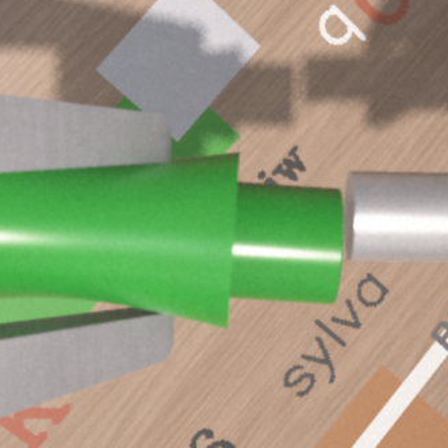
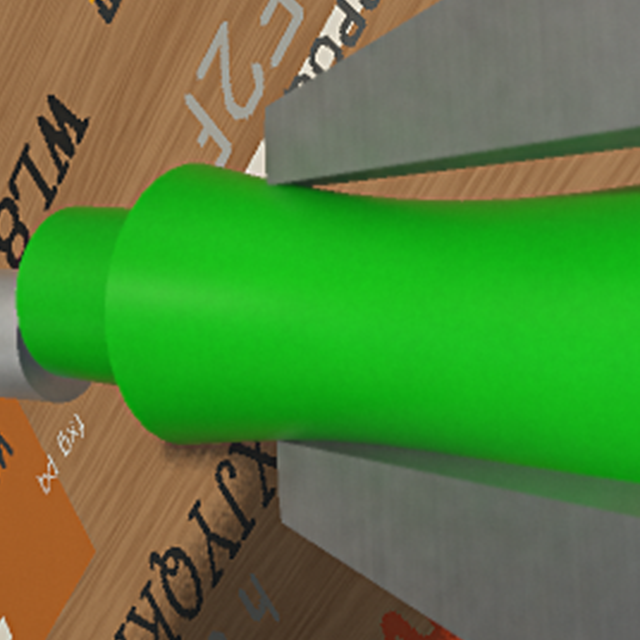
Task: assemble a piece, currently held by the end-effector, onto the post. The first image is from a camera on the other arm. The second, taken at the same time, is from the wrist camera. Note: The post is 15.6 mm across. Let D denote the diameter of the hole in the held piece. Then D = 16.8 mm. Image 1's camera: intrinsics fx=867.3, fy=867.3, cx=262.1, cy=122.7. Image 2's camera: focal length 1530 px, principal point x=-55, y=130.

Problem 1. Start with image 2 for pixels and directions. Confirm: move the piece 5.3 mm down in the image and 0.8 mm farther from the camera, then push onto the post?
No. Tilt the piece's tail end 3° up in the image, pivoting on its leading end. Then make that move, and guide it straight on.
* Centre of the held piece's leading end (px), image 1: x=336, y=246
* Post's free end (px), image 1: x=349, y=215
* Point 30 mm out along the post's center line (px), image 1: x=176, y=212
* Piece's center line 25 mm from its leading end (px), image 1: x=192, y=236
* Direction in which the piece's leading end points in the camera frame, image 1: [1.00, 0.07, 0.02]
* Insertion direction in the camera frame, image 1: [1.00, 0.02, 0.02]
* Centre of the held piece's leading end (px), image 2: x=73, y=291
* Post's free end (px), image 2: x=62, y=336
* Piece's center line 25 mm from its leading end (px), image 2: x=252, y=308
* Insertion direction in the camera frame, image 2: [-0.69, 0.06, 0.72]
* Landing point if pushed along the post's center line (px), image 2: x=59, y=291
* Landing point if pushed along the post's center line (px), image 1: x=348, y=246
